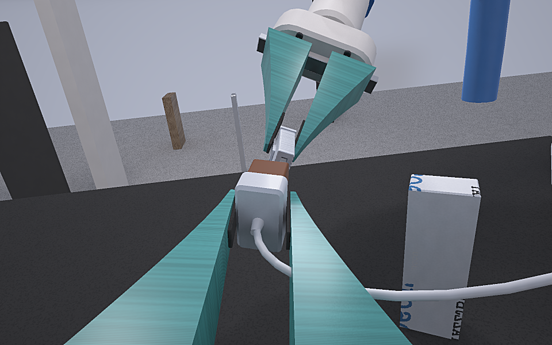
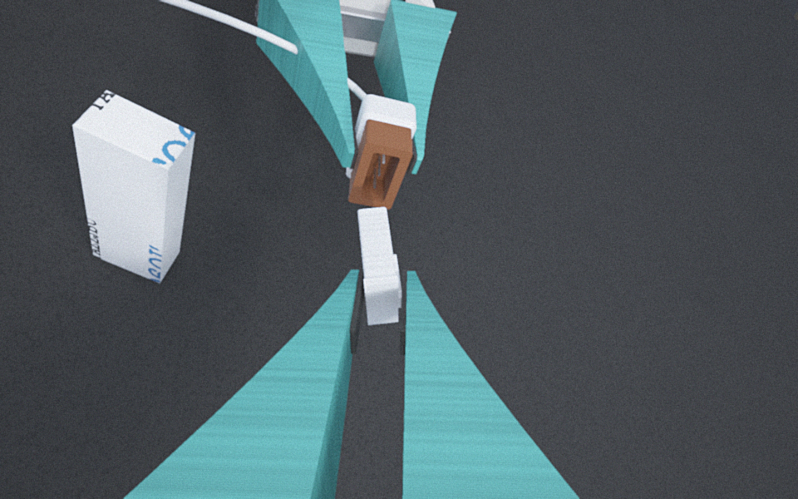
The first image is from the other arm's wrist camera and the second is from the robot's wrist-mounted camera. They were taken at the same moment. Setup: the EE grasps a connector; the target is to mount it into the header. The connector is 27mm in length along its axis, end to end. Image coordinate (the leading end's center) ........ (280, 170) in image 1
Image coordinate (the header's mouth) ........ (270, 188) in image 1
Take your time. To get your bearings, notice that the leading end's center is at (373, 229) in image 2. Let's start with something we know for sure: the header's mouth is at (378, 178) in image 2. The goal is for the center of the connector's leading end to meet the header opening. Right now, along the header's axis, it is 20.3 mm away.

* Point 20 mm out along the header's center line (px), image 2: (377, 223)
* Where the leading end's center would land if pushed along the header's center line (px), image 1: (272, 193)
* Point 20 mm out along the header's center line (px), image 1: (278, 165)
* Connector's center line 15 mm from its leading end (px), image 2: (378, 269)
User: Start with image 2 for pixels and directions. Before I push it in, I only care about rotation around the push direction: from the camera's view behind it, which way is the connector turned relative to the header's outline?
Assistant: Counterclockwise
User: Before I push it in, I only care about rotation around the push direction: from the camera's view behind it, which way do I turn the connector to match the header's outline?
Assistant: Clockwise
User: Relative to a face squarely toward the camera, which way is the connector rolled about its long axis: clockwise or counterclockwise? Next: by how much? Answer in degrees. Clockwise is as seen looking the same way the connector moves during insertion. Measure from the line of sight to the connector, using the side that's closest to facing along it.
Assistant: Clockwise, 2°
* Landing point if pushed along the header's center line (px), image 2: (374, 183)
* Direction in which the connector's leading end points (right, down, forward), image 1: [-0.06, 0.52, -0.85]
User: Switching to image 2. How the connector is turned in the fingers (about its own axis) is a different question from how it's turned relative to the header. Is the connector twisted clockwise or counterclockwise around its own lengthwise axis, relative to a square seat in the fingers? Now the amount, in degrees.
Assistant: 0°
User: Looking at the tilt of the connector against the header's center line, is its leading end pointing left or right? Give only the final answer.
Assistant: Left
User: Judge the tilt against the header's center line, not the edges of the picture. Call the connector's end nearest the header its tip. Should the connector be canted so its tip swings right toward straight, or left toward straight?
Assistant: Right
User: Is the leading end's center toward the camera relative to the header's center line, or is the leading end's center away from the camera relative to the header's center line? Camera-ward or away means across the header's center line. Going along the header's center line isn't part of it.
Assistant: Away
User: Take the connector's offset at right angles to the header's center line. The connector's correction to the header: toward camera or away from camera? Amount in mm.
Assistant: Toward camera, 2.4 mm.
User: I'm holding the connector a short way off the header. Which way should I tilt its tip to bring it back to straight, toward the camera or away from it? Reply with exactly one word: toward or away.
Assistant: away
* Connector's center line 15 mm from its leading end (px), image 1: (281, 155)
